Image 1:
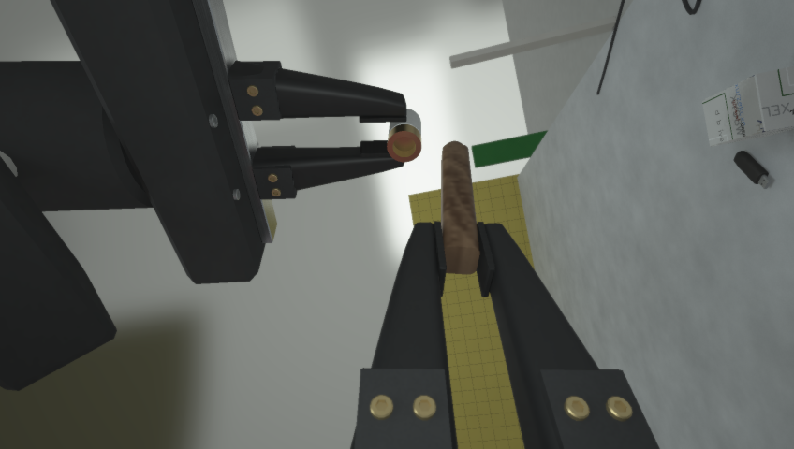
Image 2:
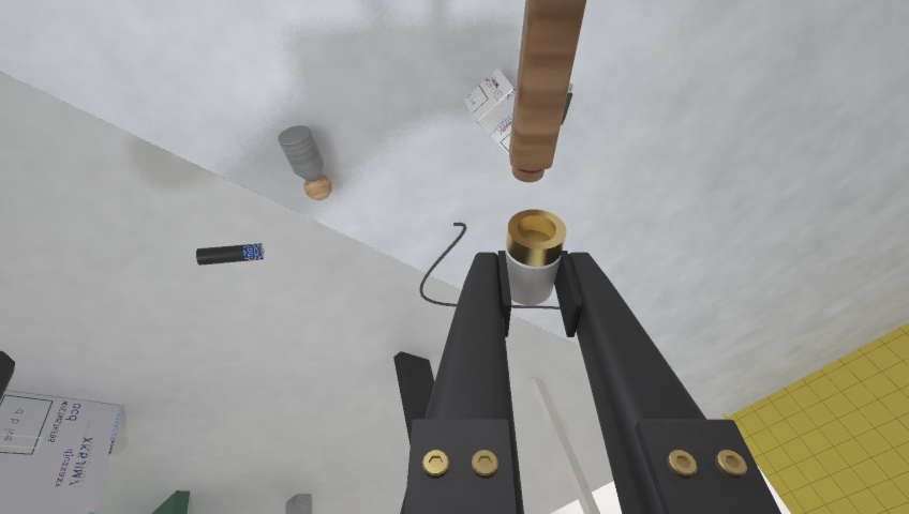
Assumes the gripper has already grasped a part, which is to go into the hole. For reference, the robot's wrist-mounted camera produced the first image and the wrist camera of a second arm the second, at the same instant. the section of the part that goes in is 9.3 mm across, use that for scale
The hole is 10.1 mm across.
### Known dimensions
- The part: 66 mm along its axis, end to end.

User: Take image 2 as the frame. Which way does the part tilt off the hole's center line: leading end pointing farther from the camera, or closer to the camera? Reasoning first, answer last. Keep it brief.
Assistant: If it were straight, the part would be seen about 54° from end-on
It's seen about 52° from end-on
Its back end leans 54 - 52 = 2° closer to the camera, so its leading end points farther from the camera
So: Farther
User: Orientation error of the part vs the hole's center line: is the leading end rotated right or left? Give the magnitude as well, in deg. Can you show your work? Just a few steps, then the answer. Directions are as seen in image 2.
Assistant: Leading end at (527, 172)
30 mm back along its center line: (543, 72)
If it were straight, that would be at (542, 69)
The difference has a component of 2.2 px right
At about 4.22 px/mm, that's 2.2 / 4.22 = 0.5 mm
Its back end leans asin(0.5 / 30) = 1° that way, so its leading end points left
So: Left, 1°
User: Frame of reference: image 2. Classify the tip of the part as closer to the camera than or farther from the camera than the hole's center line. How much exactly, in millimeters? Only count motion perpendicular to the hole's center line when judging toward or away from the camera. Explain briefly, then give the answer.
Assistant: Image 2: leading end at (527, 172), hole at (537, 228)
Image 1: leading end at (454, 150), hole at (404, 147)
Let g be the gap along the axis, d the offset away from image 2's camera, and s the offset to the right in image 2
s ≈ -4.8 mm
In image 2 it looks 15.5 mm out along the axis: 0.74 g + 0.67 d + 0.02 s = 15.5
In image 1 it looks 21.4 mm across the axis (right is positive): 0.98 d - 0.19 s = 21.4
Solving: g = 2.1 mm, d = 20.9 mm
So: Farther, 20.9 mm
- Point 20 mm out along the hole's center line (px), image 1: (403, 171)
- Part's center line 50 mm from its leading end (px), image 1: (458, 225)
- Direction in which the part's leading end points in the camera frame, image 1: [0.08, -0.65, 0.75]
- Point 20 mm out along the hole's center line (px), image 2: (548, 164)
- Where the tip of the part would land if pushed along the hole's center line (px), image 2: (526, 178)
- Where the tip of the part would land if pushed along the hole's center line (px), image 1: (453, 147)
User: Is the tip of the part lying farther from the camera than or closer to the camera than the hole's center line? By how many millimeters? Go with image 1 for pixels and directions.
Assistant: Farther, 2.1 mm
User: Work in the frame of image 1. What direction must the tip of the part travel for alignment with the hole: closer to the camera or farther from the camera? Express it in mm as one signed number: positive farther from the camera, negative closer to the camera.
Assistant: -2.1
